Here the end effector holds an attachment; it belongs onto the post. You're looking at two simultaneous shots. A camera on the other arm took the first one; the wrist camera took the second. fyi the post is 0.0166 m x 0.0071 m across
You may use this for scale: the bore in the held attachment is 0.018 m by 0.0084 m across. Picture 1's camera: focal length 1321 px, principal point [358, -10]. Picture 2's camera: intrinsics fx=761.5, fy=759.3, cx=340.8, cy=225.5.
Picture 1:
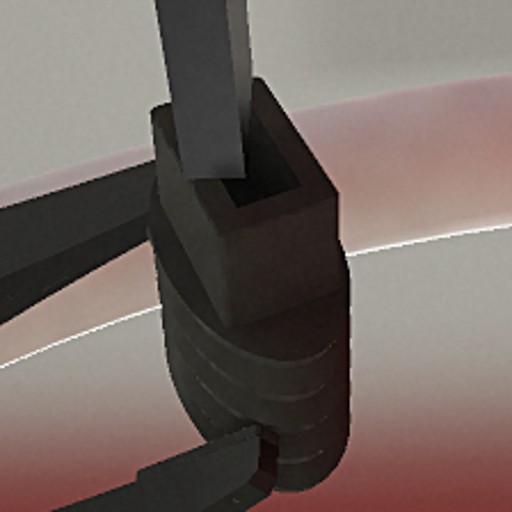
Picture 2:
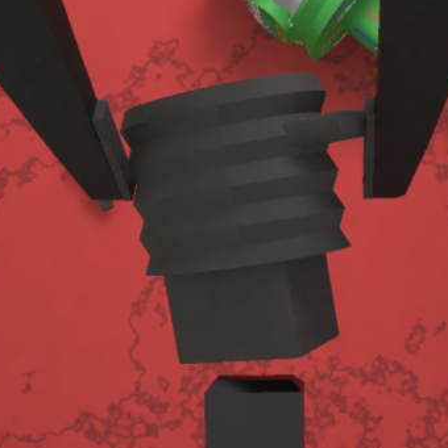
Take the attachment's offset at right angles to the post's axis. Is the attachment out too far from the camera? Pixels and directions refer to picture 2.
Yes
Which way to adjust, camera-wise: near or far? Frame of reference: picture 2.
Near.
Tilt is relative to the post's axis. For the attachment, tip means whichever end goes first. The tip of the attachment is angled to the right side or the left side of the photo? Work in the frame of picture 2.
It is angled to the right side.
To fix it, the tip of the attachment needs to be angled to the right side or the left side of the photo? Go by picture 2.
It needs to be angled to the left side.
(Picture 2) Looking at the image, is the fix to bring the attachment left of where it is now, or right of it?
The fix is to bring it left.
